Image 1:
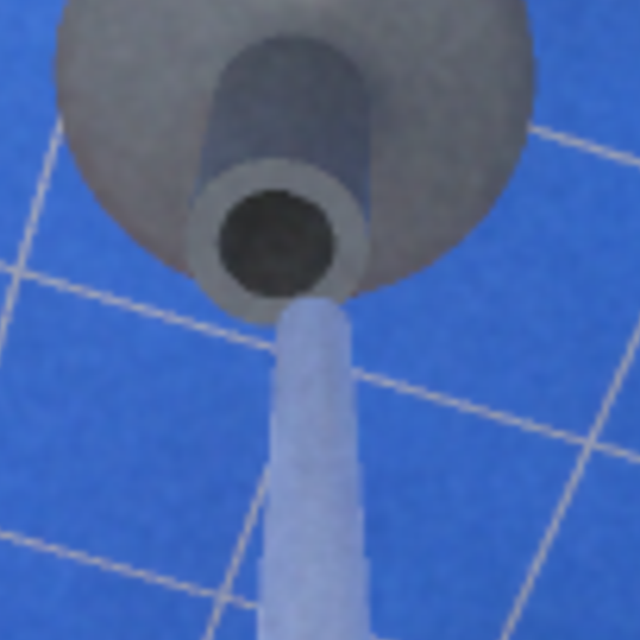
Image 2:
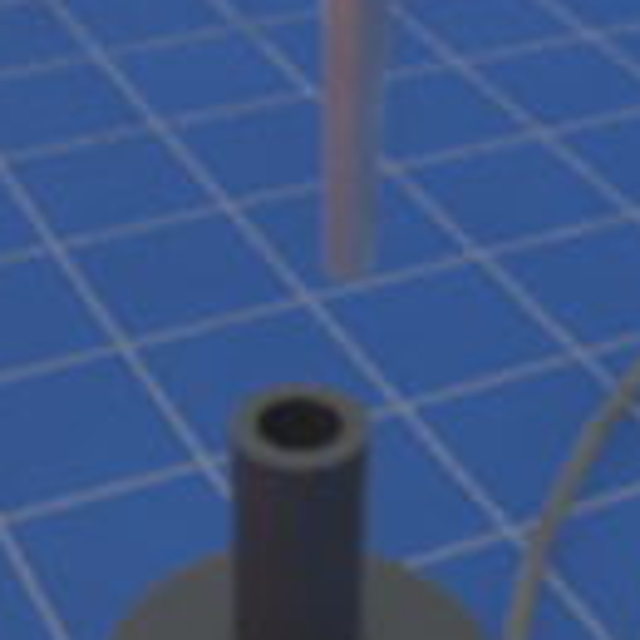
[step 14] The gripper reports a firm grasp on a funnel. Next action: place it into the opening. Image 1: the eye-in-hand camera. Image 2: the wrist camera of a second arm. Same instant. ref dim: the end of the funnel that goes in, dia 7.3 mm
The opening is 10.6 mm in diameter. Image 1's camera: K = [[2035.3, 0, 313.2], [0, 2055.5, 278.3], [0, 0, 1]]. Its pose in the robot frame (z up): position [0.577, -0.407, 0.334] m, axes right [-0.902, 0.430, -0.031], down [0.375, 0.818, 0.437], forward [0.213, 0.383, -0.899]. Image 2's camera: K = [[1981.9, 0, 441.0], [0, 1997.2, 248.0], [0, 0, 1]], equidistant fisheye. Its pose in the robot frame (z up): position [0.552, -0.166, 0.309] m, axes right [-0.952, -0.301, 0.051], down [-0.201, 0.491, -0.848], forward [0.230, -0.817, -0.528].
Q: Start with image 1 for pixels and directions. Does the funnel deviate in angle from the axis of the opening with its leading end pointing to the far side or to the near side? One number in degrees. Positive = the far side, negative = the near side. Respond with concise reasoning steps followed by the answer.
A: If it were straight, the funnel would be seen about 27° from end-on
It's seen about 29° from end-on
Its tail end leans 29 - 27 = 2° to the far side, so its leading end points to the near side
=> -2

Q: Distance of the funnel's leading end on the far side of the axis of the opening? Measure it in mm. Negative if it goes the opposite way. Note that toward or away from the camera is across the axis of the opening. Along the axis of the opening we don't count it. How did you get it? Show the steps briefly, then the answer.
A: Image 1: leading end at (313, 328), opening at (276, 244)
Image 2: leading end at (347, 267), opening at (299, 424)
Let g be the gap along the axis, d the offset away from image 1's camera, and s the offset to the right in image 1
s ≈ 3.7 mm
In image 1 it looks 6.2 mm out along the axis: 0.42 g + 0.91 d - 0.02 s = 6.2
In image 2 it looks 17.4 mm out along the axis: 0.8 g - 0.38 d - 0.47 s = 17.4
Solving: g = 22.3 mm, d = -3.4 mm
=> -3.4

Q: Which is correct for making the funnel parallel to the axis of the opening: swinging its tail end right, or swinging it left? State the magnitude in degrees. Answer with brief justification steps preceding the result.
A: Leading end at (313, 328)
30 mm back along its center line: (313, 550)
If it were straight, that would be at (299, 539)
The difference has a component of 15.0 px right
At about 15.12 px/mm, that's 15.0 / 15.12 = 1.0 mm
Its tail end leans asin(1.0 / 30) = 2° that way, so its leading end points left
=> 2° left
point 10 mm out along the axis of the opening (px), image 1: (271, 294)
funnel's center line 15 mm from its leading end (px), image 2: (351, 151)
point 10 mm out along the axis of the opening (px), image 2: (300, 354)
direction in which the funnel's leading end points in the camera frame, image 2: [-0.05, 0.82, 0.56]
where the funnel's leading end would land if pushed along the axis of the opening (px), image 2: (342, 428)
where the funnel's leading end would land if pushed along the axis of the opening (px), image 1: (321, 212)
